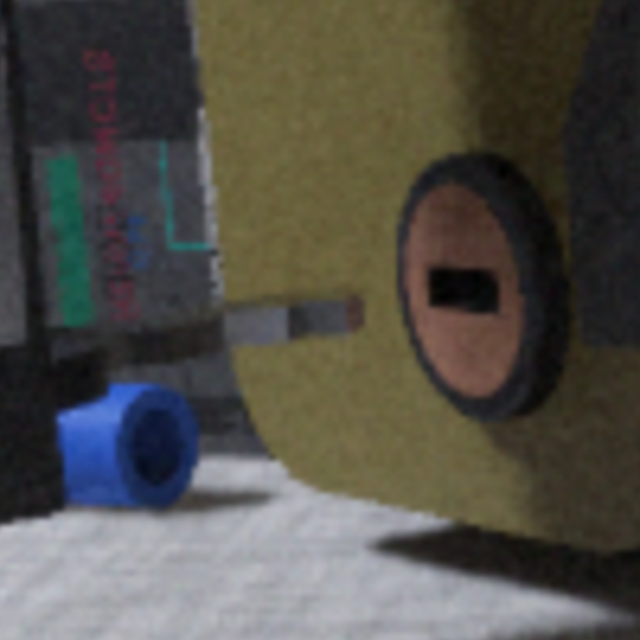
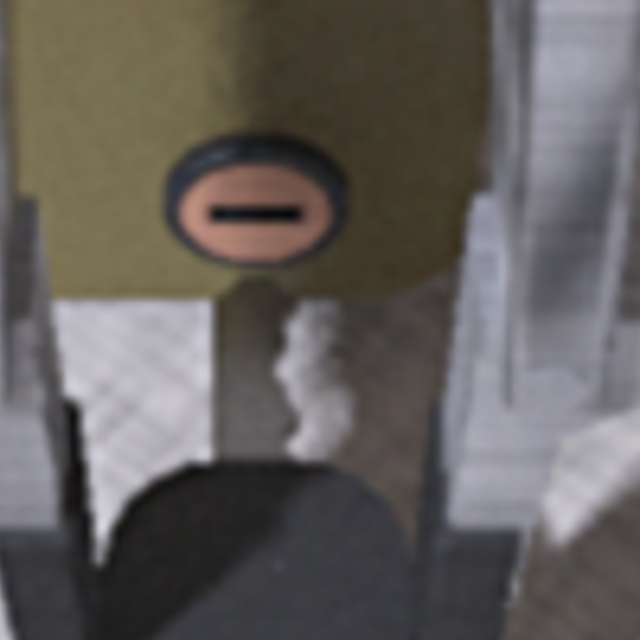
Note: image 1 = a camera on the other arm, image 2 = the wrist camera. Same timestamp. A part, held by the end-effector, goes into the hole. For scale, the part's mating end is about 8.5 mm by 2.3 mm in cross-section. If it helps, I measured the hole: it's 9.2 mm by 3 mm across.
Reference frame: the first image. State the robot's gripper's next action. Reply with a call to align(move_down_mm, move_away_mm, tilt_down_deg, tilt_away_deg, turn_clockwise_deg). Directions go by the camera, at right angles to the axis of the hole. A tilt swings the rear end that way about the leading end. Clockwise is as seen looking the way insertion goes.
align(0.0, 0.0, 0, 0, 0)
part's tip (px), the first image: [354, 306]
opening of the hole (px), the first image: [462, 289]
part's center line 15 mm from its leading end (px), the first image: [154, 339]
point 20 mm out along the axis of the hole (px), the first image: [201, 332]
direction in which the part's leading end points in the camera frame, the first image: [0.91, -0.13, 0.39]
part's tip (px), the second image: [255, 283]
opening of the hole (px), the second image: [255, 213]
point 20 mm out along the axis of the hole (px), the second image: [255, 382]
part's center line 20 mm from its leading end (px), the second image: [255, 458]
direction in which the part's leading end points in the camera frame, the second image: [0.00, -0.88, 0.47]
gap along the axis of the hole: 8 mm
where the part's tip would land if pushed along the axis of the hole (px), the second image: [256, 213]
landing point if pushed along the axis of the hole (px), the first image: [462, 289]
